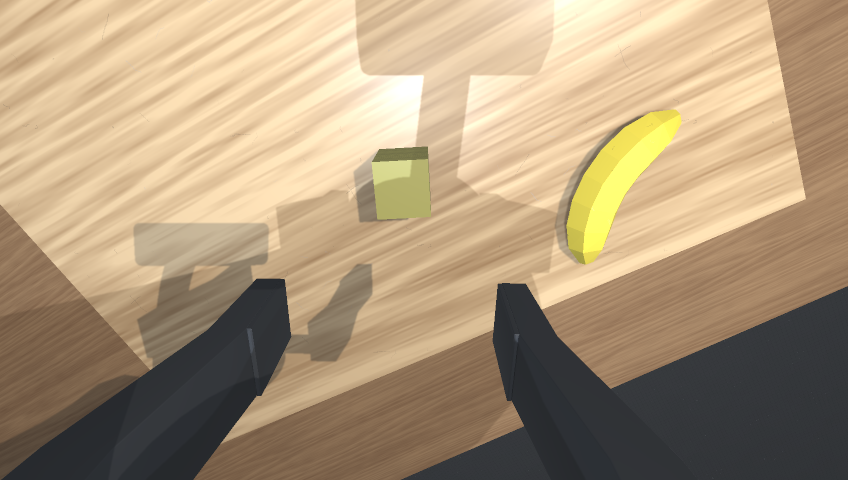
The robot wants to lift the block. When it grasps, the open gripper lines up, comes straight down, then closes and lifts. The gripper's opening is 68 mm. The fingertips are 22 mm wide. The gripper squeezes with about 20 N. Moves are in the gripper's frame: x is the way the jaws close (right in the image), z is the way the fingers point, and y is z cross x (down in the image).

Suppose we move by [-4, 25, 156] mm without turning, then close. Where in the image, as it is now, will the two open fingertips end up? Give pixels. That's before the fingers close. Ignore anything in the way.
[353, 221] and [452, 223]

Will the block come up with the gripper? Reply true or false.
false

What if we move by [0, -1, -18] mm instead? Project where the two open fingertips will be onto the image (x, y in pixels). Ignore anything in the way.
[270, 336] and [504, 341]

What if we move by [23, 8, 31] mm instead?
[371, 287] and [539, 290]

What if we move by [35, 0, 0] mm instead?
[395, 310] and [601, 314]

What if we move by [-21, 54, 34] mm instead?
[275, 372] and [427, 375]

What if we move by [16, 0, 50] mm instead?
[358, 250] and [513, 253]

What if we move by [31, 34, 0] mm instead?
[383, 392] and [573, 396]

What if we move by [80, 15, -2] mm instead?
[528, 355] and [729, 359]

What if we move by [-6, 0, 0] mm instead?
[270, 308] and [476, 312]
